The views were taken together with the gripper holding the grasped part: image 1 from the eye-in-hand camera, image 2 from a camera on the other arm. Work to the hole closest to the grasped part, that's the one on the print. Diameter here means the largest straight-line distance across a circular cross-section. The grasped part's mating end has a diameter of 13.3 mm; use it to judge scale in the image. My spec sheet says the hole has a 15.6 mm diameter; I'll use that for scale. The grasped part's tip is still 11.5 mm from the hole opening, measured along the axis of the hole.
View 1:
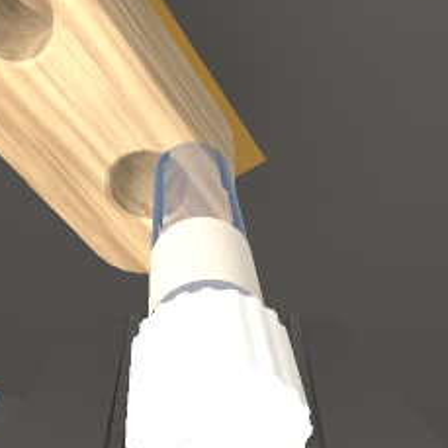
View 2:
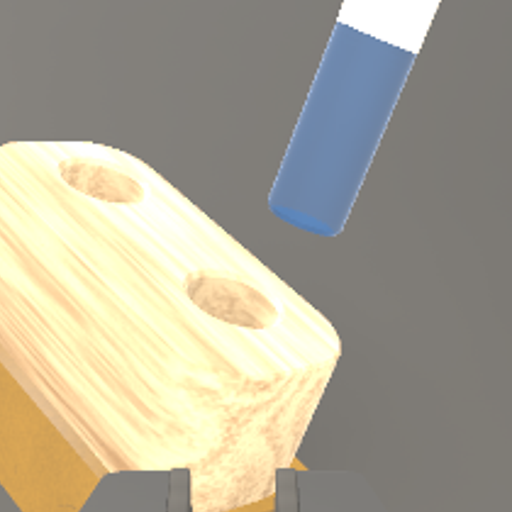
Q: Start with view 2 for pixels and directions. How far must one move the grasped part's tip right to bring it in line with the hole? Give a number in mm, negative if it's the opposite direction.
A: -6.0

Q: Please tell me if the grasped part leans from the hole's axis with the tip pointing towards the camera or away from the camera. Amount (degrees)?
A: towards, 10°

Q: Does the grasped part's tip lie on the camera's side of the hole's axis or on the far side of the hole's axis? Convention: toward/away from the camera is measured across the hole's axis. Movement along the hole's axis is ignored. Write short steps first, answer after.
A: View 2: tip at (302, 220), hole at (234, 297)
View 1: tip at (192, 176), hole at (148, 189)
Let g be the gap along the axis, d the offset away from view 2's camera, and s the offset to the right in view 2
s ≈ 6.0 mm
In view 2 it looks 15.8 mm out along the axis: 0.89 g + 0.46 d - 0.01 s = 15.8
In view 1 it looks -3.4 mm out along the axis: 0.54 g - 0.84 d + 0.09 s = -3.4
Solving: g = 11.6 mm, d = 12.1 mm
=> far side

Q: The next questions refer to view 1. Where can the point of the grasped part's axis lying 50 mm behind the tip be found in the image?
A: (211, 355)

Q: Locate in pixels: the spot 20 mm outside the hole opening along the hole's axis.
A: (138, 250)

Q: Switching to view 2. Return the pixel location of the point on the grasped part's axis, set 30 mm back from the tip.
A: (376, 38)

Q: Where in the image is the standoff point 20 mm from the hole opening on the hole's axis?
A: (274, 186)

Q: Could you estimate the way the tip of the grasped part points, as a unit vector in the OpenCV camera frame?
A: [-0.35, 0.84, 0.42]

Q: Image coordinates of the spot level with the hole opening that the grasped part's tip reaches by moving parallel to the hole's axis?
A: (279, 279)

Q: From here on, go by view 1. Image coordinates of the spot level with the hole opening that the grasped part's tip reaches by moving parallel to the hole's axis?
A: (194, 144)

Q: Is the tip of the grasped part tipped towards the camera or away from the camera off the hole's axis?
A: away

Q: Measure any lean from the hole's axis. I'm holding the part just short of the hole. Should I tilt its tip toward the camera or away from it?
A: Toward the camera.
